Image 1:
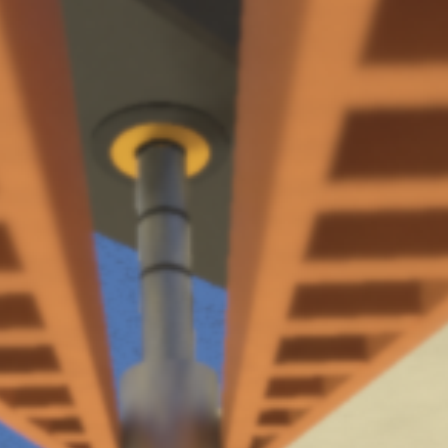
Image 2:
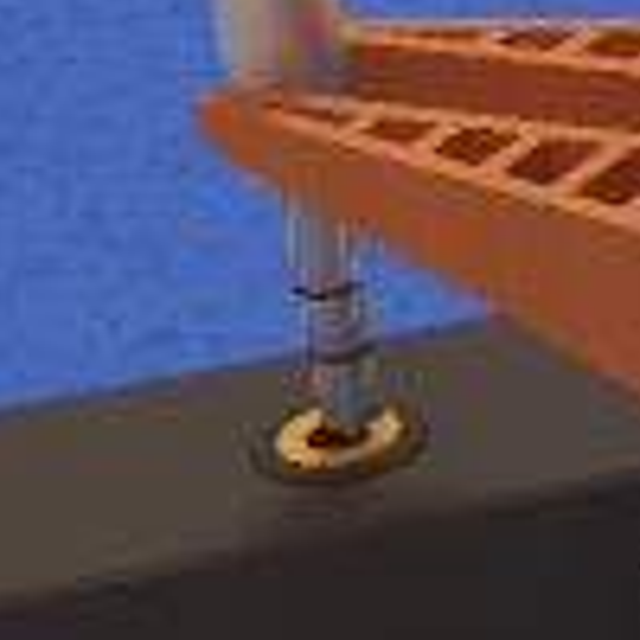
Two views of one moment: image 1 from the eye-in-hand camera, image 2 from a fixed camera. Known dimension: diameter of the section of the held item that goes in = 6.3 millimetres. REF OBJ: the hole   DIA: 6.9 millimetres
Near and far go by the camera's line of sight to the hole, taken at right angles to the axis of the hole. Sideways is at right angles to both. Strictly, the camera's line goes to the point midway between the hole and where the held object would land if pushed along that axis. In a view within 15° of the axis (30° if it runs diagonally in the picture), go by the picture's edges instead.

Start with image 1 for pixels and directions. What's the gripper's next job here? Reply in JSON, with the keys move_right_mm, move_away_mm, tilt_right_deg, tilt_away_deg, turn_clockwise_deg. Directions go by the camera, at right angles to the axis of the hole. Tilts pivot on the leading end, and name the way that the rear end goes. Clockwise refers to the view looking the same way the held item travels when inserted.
{"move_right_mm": -0.1, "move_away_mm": 2.7, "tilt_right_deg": -1, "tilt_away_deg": 4, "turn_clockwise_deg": 0}
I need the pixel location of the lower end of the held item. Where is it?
(161, 156)
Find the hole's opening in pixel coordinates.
(160, 153)
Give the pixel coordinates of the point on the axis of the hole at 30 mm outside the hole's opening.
(165, 378)
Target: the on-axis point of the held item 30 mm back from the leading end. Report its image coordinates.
(169, 380)
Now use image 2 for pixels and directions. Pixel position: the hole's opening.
(338, 434)
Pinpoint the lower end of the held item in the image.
(353, 422)
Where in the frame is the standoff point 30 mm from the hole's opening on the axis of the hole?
(277, 174)
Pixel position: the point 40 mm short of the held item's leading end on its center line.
(288, 75)
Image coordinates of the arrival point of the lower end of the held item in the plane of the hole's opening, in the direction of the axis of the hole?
(357, 440)
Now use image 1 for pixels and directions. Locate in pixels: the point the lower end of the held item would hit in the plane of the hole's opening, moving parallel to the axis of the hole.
(161, 140)
